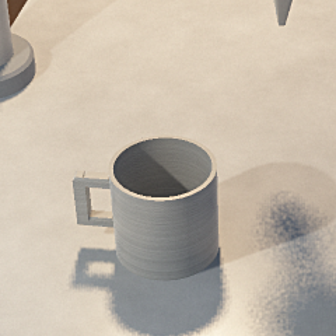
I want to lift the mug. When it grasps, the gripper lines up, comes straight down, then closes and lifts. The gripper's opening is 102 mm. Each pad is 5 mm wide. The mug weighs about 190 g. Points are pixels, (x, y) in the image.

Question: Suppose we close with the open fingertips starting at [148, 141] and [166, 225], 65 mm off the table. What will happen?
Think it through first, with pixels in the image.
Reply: Way in: clear.
The fingers overlap it by 11 mm from their tips.
Width at the pads: 77 mm
Once gripped, the pads press on it head-on.
Weight: about 190 g
Center of mass: [157, 213], 1 mm horizontally from the middle of where it's gripped
The pads can hold that.
Answer: It's held firmly, and lifts cleanly.
